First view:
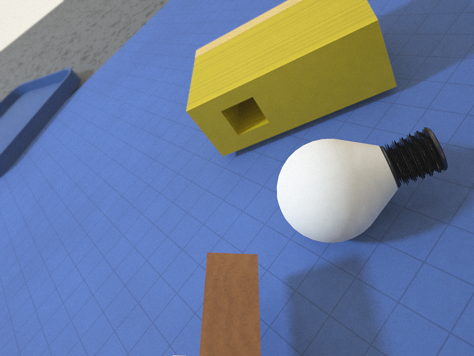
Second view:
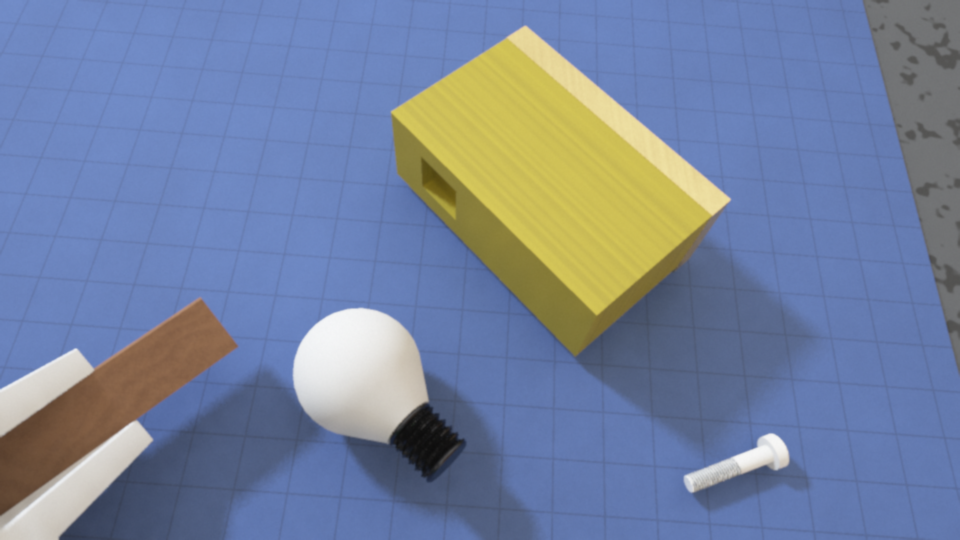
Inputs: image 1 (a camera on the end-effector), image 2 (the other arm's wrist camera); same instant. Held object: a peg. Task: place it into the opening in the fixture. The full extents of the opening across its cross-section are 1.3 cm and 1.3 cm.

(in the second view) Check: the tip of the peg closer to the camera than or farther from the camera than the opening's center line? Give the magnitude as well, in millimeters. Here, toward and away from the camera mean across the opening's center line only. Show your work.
The second view: leading end at [219, 321], opening at [438, 188]
The first view: leading end at [231, 265], opening at [245, 117]
Let g be the gap along the axis, d the offset away from the second view's camera, and s the offset downward in the second view
s ≈ -3.9 mm
In the second view it looks 56.1 mm out along the axis: 0.94 g + 0.35 d = 56.1
In the first view it looks 38.3 mm out along the axis: 0.62 g + 0.79 d - 0.01 s = 38.3
Solving: g = 58.8 mm, d = 2.3 mm
Final answer: farther, 2.3 mm

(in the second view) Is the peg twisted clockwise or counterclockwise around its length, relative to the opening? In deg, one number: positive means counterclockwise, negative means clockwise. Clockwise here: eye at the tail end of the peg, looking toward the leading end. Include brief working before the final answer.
Across its leading end, its midline runs from [201, 297] to [236, 343]
Matched to the opening, that would run from [203, 300] to [234, 341]
So it's rolled about 33° clockwise
Final answer: -33

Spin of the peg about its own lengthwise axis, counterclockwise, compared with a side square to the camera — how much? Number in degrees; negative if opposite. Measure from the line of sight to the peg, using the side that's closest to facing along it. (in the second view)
-5

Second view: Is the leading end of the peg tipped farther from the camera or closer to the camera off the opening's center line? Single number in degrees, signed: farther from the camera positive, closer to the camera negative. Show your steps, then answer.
If it were straight, the peg would be seen about 90° from end-on
It's seen about 90° from end-on
Its tail end leans 90 - 90 = 0°
Final answer: 0
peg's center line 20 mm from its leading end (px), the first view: [229, 346]
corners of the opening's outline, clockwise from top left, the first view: [220, 111], [252, 96], [269, 122], [238, 135]
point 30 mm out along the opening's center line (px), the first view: [245, 177]
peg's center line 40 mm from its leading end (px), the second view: [45, 441]
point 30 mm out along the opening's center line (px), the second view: [338, 258]
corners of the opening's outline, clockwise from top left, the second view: [420, 156], [456, 191], [455, 219], [422, 186]
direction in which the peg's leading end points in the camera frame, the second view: [0.75, -0.58, 0.33]
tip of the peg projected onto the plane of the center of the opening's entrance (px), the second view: [426, 177]
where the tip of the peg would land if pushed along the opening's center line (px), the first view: [234, 122]

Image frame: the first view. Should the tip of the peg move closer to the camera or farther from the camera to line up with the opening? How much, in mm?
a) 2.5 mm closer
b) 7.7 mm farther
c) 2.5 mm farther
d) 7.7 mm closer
a

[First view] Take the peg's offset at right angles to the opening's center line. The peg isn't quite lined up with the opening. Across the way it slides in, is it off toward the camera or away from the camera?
away
